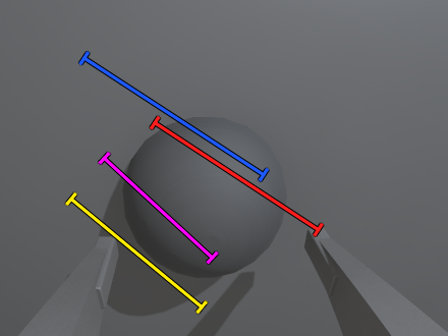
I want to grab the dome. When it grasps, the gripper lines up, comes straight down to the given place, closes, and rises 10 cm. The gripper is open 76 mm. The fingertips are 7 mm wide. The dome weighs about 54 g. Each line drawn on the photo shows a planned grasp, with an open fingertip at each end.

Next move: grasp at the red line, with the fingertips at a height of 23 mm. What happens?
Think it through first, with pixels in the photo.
Open fingertips: (154, 122) and (318, 229)
Way in: clear.
The fingers overlap it by 7 mm from their tips.
They meet a corner or a slope.
That's too steep for friction to hold.
Answer: It slips out of the fingers as they lift.
